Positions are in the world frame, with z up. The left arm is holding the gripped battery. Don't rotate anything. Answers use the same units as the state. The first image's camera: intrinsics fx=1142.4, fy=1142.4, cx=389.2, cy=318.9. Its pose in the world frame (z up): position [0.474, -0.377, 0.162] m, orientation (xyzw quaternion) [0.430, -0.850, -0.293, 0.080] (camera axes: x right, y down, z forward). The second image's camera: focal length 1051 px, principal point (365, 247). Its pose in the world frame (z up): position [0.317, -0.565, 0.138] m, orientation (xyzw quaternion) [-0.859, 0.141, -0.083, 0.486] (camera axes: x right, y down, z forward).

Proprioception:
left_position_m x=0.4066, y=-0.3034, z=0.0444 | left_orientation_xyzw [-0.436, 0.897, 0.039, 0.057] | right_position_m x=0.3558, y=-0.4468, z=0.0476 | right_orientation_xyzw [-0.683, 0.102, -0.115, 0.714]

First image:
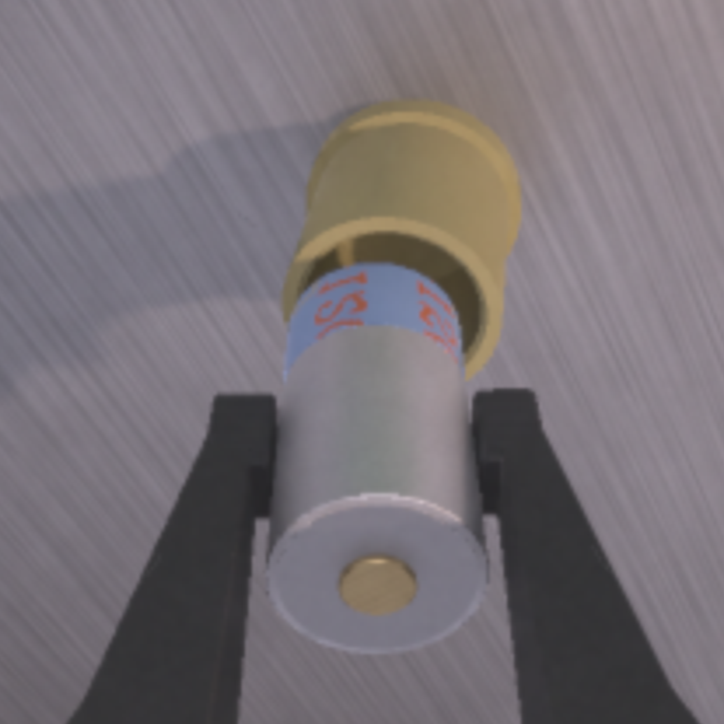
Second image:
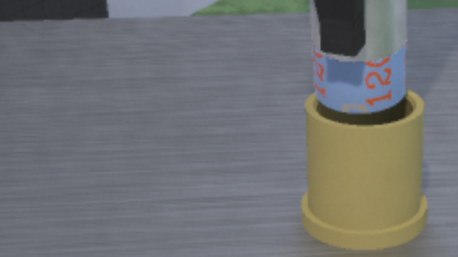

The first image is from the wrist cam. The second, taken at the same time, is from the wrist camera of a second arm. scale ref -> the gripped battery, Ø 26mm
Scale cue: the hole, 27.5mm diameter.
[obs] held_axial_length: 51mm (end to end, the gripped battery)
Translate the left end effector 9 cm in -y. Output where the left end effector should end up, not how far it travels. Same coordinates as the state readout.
x=0.4066, y=-0.3934, z=0.0444
